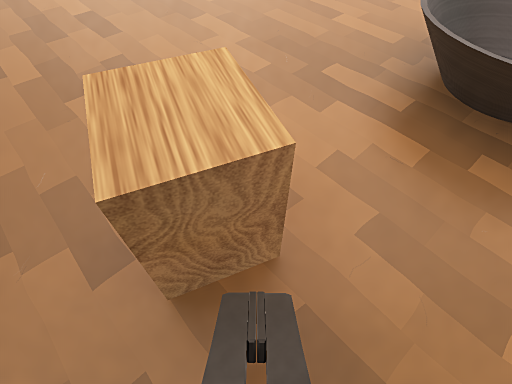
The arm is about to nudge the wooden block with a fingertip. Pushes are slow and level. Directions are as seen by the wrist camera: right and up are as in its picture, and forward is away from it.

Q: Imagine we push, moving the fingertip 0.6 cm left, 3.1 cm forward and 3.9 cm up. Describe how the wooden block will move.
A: It slides, and turns counterclockwise by about 30° (seen from above).

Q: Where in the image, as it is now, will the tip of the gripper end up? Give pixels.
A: (240, 162)

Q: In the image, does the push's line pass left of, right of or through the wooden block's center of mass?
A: Right of it

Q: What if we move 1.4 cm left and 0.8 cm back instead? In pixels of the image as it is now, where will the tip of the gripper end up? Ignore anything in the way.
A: (196, 313)
